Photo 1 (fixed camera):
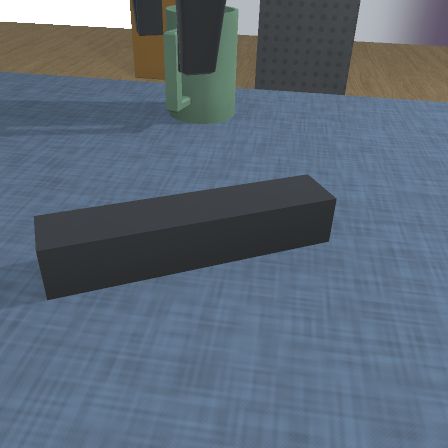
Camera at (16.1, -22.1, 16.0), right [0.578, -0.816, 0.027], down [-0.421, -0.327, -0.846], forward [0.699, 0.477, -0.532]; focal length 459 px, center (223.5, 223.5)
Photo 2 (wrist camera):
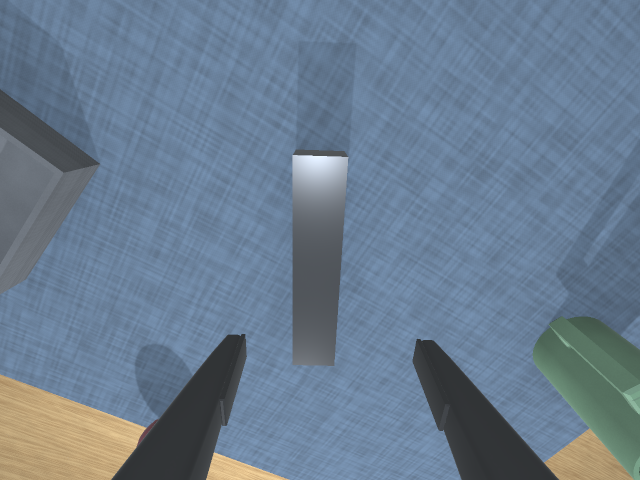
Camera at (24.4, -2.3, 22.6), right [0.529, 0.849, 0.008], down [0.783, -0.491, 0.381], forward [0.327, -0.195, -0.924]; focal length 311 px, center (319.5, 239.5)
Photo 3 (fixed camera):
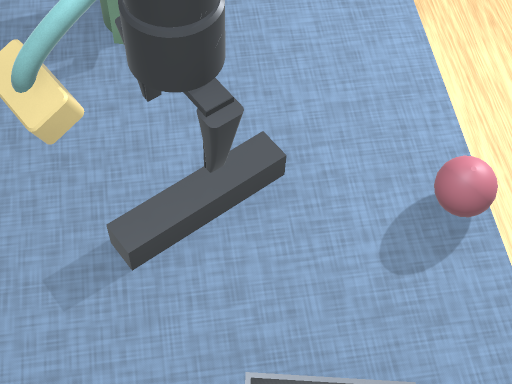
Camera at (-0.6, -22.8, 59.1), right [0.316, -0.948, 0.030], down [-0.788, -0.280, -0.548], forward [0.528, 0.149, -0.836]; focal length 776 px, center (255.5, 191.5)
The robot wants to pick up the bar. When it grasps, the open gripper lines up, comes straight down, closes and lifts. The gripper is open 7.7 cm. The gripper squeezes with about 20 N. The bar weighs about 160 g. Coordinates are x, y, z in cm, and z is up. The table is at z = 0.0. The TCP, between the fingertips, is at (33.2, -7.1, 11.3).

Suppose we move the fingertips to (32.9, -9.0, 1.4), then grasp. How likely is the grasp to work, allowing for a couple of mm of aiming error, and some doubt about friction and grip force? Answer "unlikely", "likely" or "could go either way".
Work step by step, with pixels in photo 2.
Open fingertips: (252, 263) and (353, 266)
Their height above the table: 1.4 cm
Way in: clear.
The fingers overlap it by 1.6 cm from their tips.
Width at the pads: 3.3 cm
Once gripped, the pads press on it head-on.
Weight: about 160 g
Center of mass: (316, 265), 0.1 cm horizontally from the middle of where it's gripped
The pads can hold that.
Answer: likely

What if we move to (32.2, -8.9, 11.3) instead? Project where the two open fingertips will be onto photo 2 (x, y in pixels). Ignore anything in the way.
(202, 346) and (370, 351)

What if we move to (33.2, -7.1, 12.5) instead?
(240, 363) and (421, 368)

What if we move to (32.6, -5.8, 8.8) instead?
(270, 293) and (418, 297)

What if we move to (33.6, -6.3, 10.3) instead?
(270, 328) and (427, 333)
